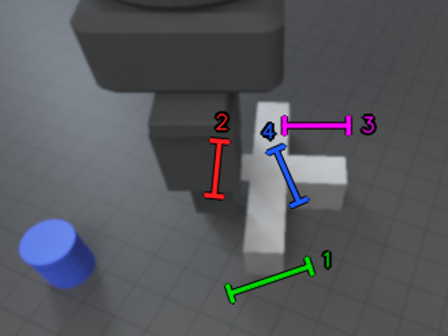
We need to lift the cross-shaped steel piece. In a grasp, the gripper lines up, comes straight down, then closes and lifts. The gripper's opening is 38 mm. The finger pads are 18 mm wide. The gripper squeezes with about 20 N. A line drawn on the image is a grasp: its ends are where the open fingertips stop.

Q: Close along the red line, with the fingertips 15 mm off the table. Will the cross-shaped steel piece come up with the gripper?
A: Yes.
